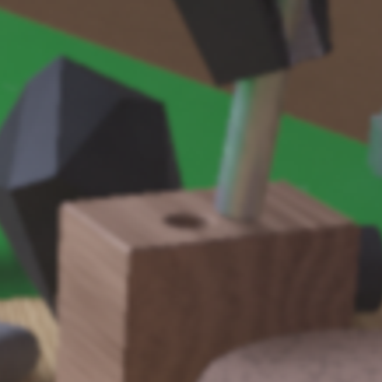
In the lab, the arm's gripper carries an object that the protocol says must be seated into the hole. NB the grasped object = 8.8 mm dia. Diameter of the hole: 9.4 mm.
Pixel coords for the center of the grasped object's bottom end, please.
(237, 216)
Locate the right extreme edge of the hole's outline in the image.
(215, 222)
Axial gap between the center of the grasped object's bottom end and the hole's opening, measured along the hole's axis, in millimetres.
2.1 mm
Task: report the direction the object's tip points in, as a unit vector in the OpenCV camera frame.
[-0.16, 0.89, 0.43]
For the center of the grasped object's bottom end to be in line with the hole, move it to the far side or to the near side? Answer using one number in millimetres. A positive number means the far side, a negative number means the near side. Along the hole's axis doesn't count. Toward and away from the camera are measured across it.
1.9
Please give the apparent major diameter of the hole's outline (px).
52
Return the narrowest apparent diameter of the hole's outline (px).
16
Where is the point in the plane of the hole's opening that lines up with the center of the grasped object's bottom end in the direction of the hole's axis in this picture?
(236, 227)
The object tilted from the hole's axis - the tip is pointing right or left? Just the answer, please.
Left
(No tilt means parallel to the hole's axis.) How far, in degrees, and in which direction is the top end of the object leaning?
6° to the right
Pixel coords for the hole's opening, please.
(189, 221)
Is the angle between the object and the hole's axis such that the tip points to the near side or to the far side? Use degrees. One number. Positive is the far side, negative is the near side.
2
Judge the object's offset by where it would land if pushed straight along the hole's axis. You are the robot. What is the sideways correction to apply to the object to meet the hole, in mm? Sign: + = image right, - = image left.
-8.5 mm
